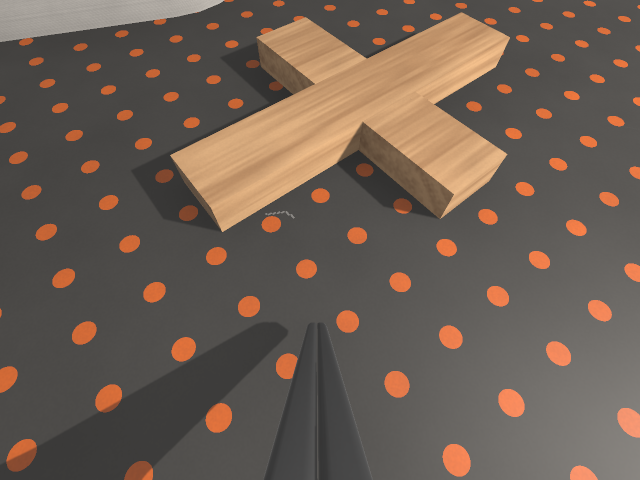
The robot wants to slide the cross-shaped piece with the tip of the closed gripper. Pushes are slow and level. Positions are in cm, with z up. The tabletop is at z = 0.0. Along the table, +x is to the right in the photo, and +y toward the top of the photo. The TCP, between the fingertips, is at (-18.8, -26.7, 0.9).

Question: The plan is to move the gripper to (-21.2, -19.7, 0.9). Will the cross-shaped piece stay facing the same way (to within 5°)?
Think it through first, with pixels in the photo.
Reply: The push goes from (316, 327) to (256, 148).
In the photo, it goes mostly up.
The center of mass is at (362, 103).
The push's line passes left of the center of mass.
Pushing up, left of the center of mass, turns it clockwise.
Answer: No.
